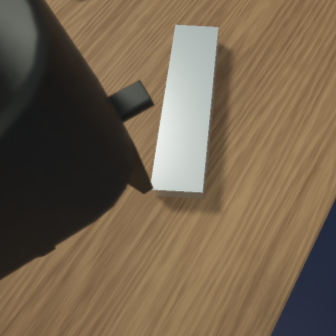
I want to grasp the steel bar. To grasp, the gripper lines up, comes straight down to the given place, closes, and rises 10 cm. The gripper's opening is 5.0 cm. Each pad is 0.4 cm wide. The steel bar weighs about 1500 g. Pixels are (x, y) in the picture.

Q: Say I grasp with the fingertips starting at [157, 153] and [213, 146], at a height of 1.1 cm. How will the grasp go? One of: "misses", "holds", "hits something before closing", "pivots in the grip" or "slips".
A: pivots in the grip
